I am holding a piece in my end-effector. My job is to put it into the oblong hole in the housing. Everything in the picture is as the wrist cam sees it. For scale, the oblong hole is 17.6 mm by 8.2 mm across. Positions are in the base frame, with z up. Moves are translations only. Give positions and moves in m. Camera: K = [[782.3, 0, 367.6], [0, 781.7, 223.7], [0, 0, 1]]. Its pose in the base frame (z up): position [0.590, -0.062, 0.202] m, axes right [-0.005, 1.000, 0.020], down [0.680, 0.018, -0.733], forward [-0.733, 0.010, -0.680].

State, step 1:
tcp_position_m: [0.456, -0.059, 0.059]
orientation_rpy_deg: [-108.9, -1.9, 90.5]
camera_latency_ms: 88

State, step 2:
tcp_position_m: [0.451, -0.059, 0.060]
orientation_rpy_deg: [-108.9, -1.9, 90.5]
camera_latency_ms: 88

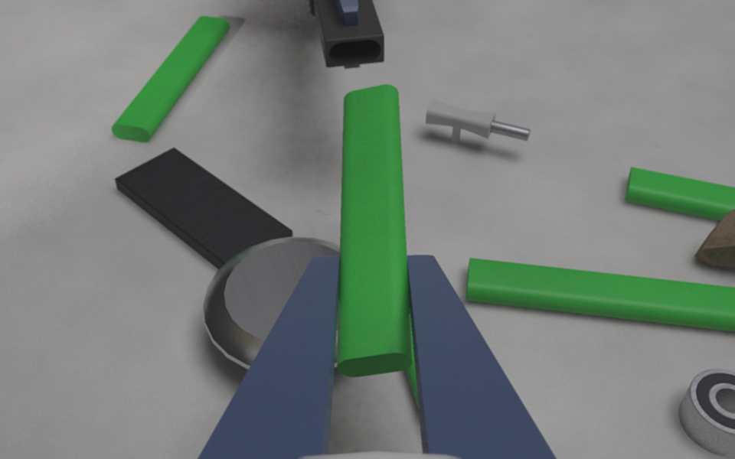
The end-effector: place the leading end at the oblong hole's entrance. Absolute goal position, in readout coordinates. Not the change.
[0.422, -0.064, 0.059]
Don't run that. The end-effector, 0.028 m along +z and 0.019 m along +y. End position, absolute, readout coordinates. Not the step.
[0.451, -0.040, 0.088]
